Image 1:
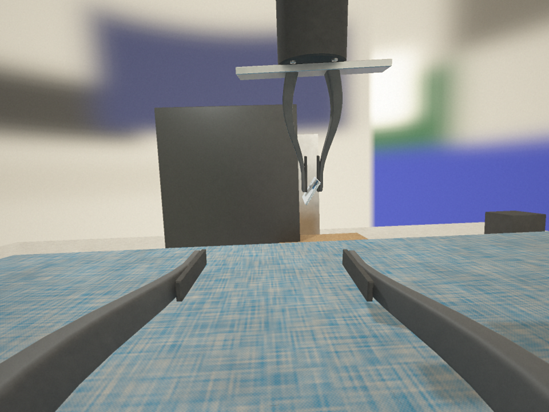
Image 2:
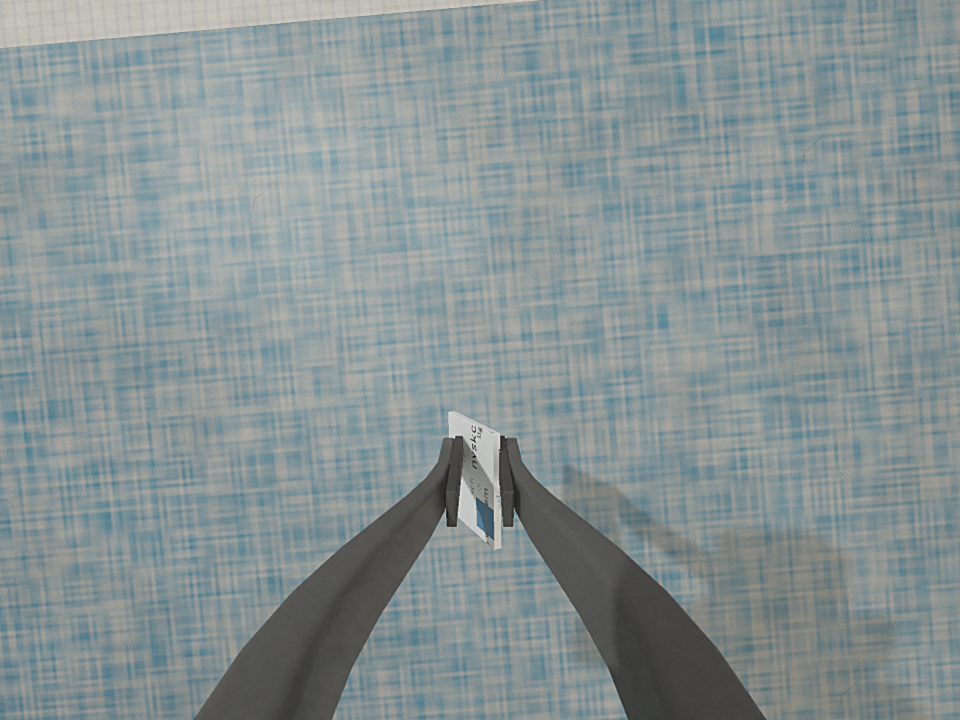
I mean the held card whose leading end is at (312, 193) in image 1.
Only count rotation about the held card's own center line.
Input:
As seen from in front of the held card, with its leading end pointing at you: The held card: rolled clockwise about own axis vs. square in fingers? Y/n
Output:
Yes

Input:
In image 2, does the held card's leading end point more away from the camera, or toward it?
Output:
Away
